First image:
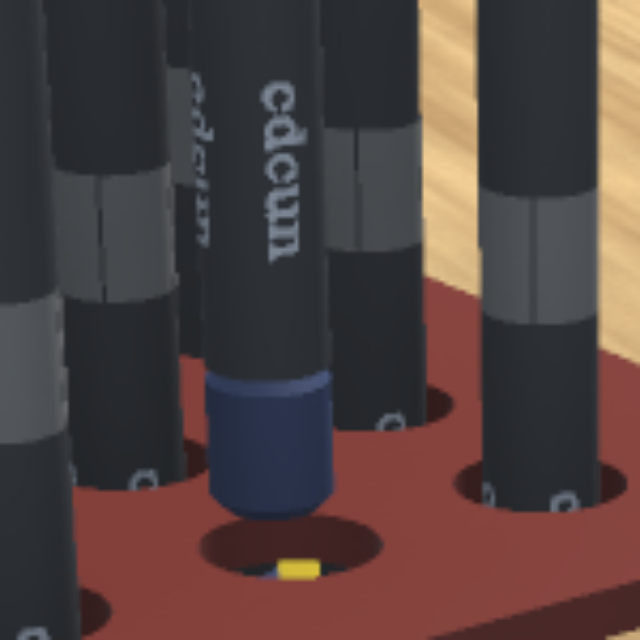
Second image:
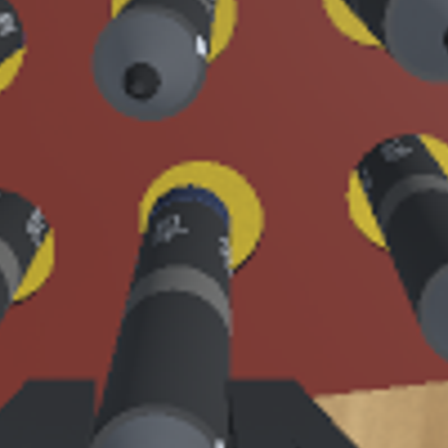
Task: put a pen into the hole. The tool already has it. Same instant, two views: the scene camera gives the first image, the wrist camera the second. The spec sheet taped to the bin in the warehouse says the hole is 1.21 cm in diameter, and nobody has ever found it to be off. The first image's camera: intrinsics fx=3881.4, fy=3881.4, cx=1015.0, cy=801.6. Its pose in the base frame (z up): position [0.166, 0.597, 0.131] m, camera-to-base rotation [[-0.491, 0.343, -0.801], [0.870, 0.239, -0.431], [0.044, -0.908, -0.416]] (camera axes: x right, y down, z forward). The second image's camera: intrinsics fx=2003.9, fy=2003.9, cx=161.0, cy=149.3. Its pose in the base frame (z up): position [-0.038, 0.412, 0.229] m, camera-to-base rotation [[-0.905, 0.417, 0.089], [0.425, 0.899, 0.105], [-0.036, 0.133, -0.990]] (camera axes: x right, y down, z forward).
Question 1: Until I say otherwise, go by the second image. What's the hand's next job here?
It's lined up and straight, so push it straight in.
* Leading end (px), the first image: x=272, y=504
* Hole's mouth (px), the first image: x=290, y=545
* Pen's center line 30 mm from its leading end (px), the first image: x=255, y=52
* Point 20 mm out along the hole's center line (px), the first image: x=280, y=252
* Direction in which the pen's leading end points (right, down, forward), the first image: [-0.04, 0.91, 0.42]
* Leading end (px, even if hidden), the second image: x=189, y=224
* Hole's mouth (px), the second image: x=200, y=223
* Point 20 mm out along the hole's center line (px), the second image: x=196, y=261
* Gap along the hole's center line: 2.9 mm
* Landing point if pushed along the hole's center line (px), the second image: x=189, y=219
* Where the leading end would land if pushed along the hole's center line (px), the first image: x=274, y=546
